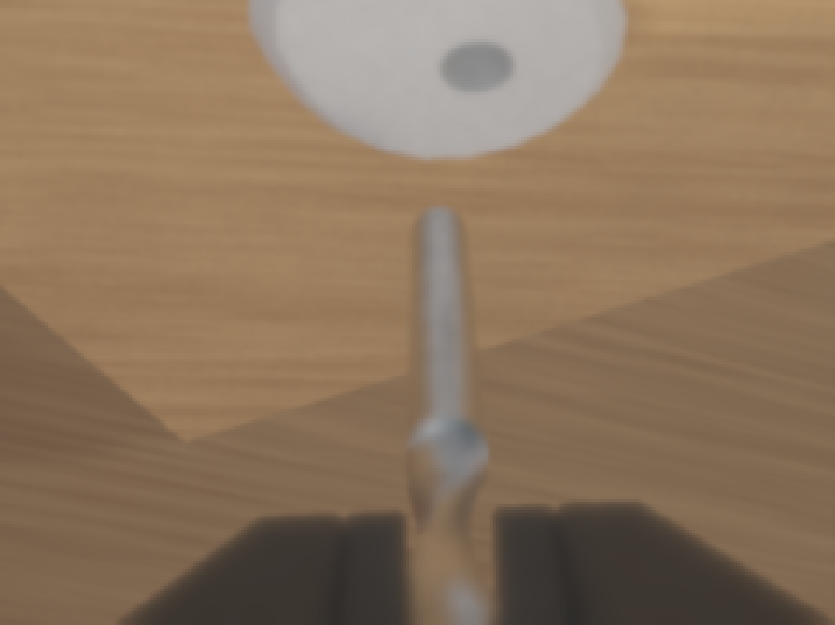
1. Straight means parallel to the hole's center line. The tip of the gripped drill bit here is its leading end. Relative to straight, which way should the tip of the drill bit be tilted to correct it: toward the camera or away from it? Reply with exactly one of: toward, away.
toward
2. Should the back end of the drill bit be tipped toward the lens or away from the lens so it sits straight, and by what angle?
Away from the lens, 32°
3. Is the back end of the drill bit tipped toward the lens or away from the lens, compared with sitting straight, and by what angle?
Toward the lens, 32°
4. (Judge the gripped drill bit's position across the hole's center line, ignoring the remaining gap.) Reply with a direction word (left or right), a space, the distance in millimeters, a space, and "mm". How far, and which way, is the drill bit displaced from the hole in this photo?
left 2.9 mm
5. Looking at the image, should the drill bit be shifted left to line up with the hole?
No
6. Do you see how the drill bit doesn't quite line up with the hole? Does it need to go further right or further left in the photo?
It needs to go further right.
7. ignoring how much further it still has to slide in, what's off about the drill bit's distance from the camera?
it's too far
